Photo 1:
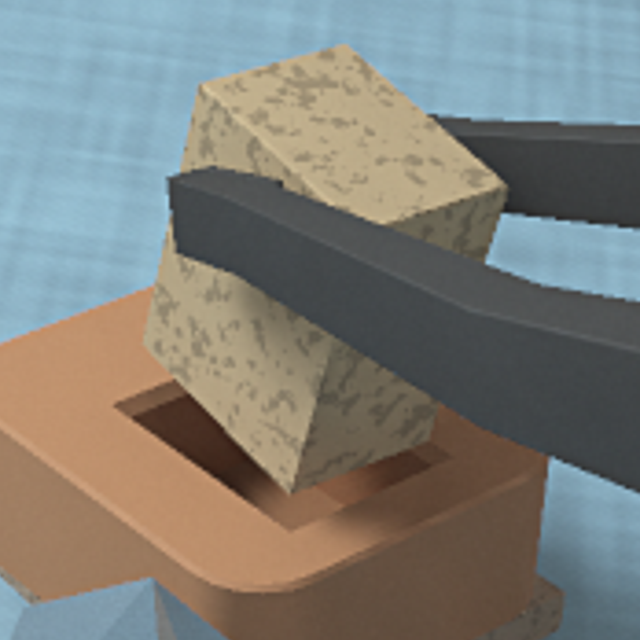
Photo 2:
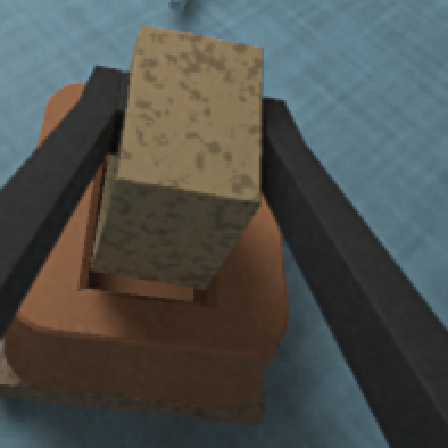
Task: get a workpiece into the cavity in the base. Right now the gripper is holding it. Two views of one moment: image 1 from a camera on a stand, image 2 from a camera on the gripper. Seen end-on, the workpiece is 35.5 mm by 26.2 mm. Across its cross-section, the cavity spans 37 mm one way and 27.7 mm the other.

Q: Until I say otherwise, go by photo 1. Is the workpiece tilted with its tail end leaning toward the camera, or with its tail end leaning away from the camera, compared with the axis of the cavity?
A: toward
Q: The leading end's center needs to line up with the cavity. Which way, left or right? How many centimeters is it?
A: 0.02 cm left
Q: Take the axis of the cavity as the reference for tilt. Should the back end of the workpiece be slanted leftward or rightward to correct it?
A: It should be slanted leftward.
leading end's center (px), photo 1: x=284, y=394
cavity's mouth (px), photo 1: x=280, y=430
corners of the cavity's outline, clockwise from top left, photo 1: x=129, y=406, x=271, y=348, x=434, y=455, x=291, y=521
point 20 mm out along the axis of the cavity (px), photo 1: x=287, y=313
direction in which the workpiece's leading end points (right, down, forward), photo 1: [-0.21, 0.70, 0.68]
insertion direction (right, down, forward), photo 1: [-0.05, 0.80, 0.59]
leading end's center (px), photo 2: x=155, y=206
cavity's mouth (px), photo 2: x=152, y=221
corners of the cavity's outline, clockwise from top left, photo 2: x=104, y=155, x=207, y=169, x=208, y=298, x=87, y=283
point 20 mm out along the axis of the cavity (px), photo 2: x=165, y=170
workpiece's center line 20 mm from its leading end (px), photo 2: x=171, y=169
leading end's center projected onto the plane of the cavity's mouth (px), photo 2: x=151, y=223
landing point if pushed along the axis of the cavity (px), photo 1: x=281, y=432
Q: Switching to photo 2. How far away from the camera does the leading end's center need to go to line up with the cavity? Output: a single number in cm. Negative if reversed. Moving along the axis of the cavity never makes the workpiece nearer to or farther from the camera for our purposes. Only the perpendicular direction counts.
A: 0.04
